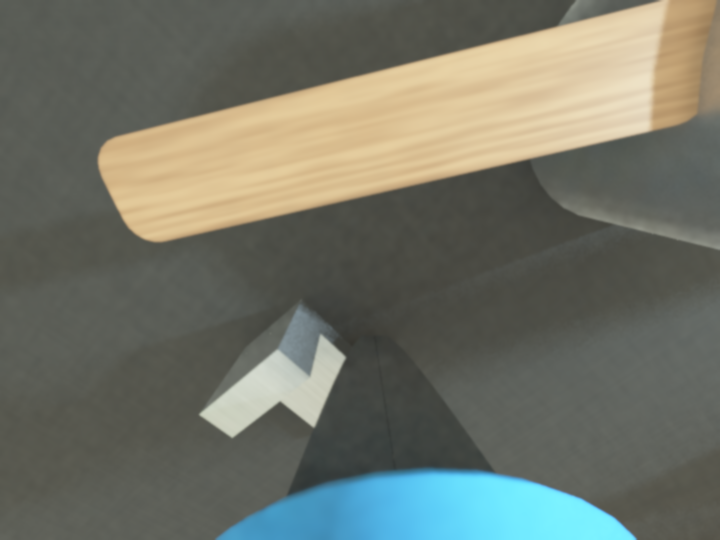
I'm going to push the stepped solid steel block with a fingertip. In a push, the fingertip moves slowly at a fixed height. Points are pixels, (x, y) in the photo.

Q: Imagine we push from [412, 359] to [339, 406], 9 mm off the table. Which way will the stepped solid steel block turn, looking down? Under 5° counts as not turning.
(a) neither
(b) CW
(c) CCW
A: b
